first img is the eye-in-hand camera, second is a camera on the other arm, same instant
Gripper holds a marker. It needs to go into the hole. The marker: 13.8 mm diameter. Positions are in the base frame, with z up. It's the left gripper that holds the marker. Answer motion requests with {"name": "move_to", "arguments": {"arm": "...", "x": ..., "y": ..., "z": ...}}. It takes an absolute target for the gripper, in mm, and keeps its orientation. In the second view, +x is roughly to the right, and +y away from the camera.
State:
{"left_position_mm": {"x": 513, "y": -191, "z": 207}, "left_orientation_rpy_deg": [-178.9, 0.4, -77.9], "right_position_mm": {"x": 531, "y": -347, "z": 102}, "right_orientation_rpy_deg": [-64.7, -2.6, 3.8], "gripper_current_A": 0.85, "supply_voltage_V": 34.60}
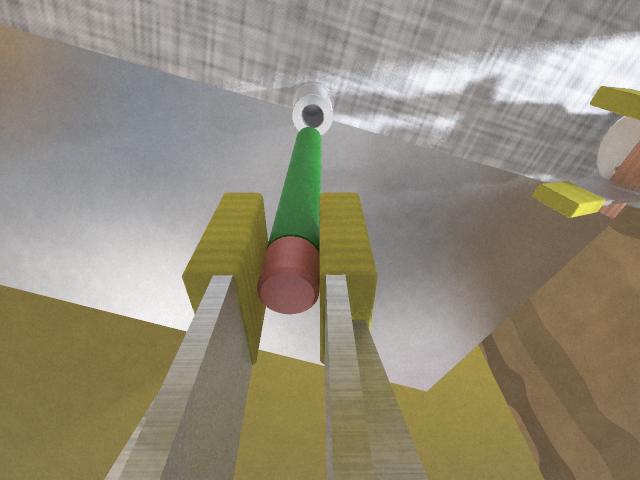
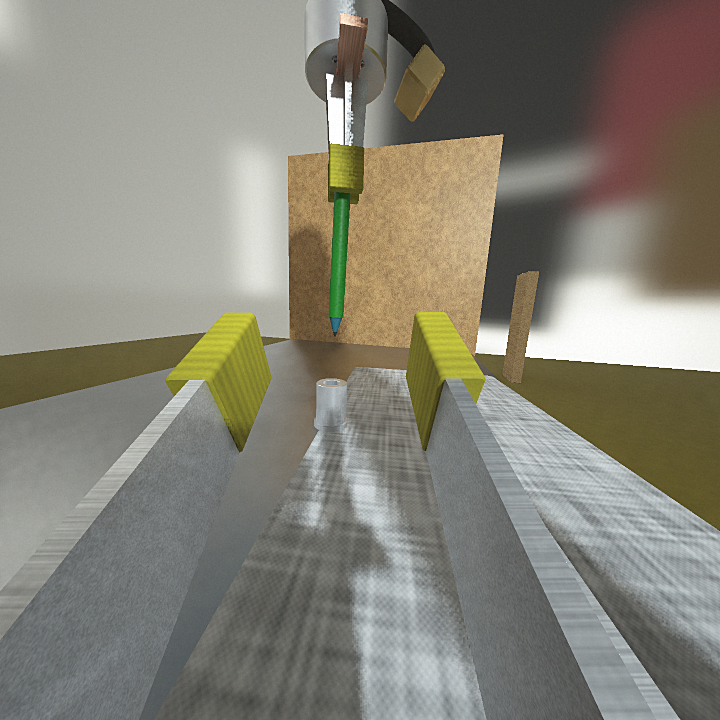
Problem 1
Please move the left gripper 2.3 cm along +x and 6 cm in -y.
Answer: {"name": "move_to", "arguments": {"arm": "left", "x": 536, "y": -251, "z": 207}}

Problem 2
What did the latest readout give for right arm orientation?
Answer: [-64.7, -2.6, 3.8]
